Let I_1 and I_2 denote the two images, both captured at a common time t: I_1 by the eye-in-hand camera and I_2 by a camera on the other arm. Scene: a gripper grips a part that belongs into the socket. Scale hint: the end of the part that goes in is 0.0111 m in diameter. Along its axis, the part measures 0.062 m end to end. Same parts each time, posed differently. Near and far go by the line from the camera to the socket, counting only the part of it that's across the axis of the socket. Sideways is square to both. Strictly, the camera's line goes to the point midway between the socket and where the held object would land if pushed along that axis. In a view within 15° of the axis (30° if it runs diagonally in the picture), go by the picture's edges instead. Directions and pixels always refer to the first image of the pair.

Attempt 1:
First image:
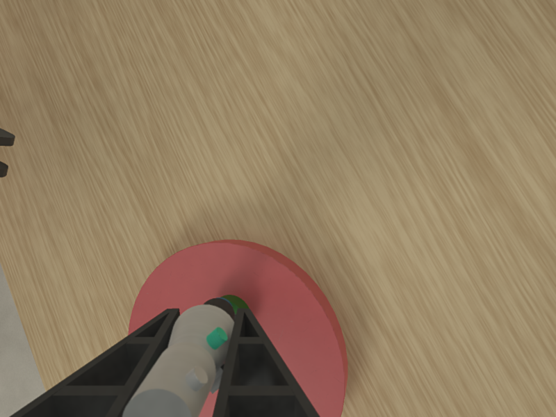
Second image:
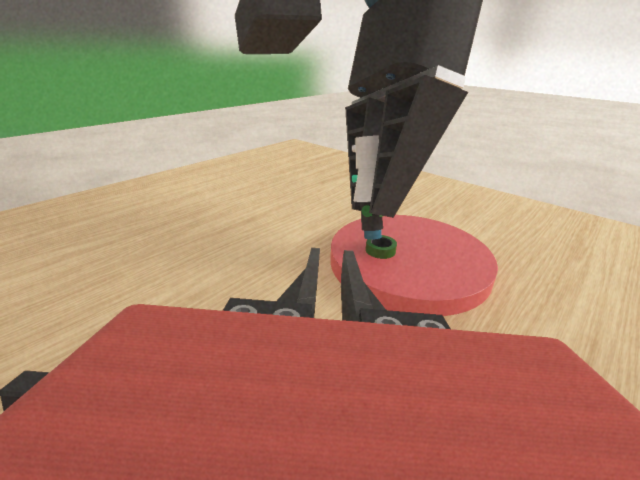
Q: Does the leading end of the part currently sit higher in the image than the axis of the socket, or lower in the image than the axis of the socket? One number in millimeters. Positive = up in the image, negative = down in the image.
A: +5.0
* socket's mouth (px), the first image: [223, 322]
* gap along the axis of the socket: 4.2 mm

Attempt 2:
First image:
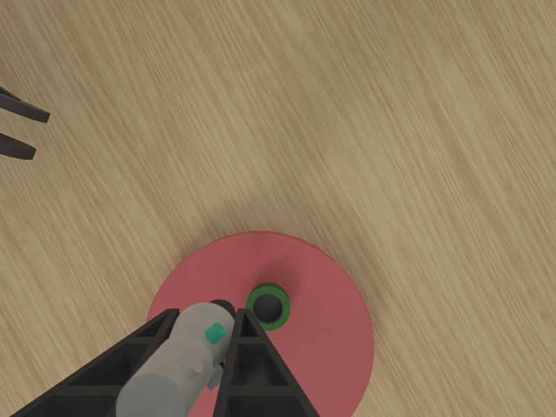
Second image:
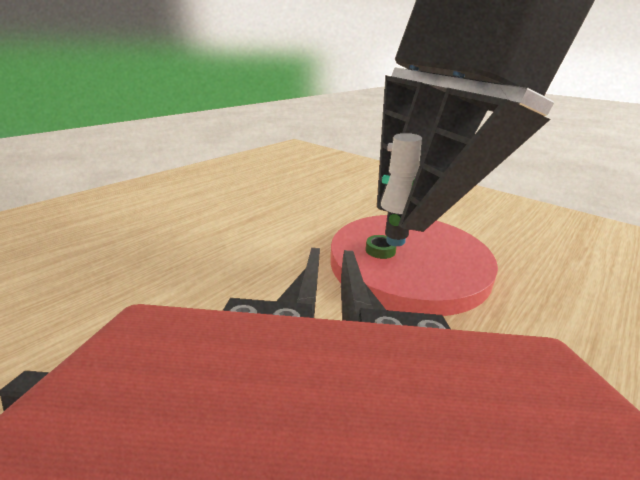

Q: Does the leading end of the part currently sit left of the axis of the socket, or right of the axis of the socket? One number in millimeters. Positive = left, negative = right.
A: +17.8
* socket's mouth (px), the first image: [267, 308]
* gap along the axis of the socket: 10.4 mm
